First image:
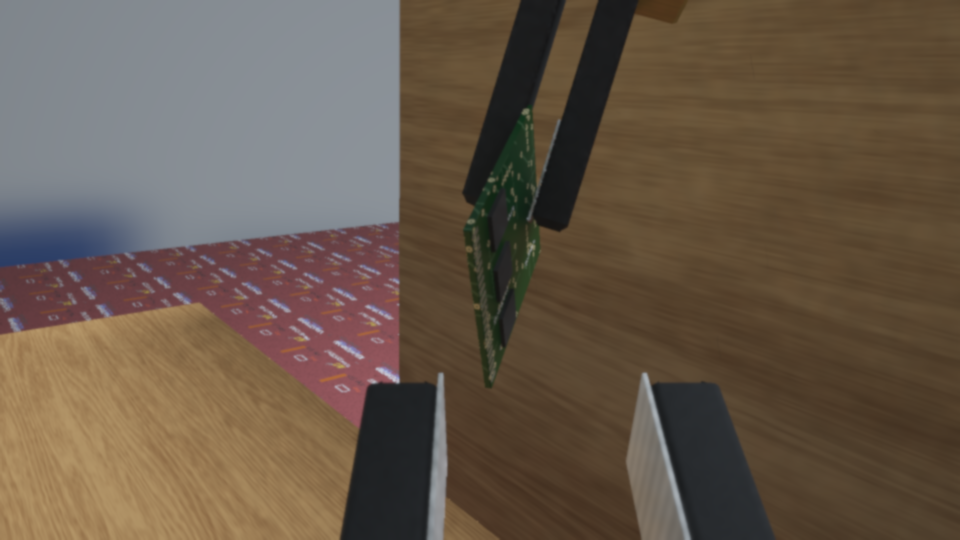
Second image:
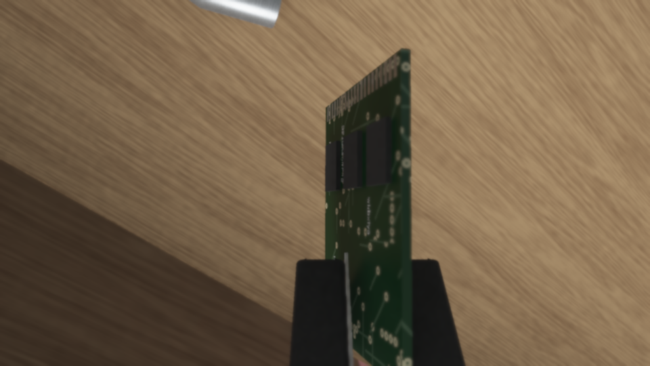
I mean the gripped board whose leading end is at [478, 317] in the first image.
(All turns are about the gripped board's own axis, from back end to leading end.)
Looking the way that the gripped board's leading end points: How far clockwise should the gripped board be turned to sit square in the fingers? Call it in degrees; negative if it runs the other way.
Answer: -15
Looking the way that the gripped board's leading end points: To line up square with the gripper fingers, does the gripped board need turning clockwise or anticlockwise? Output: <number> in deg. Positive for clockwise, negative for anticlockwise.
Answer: -15
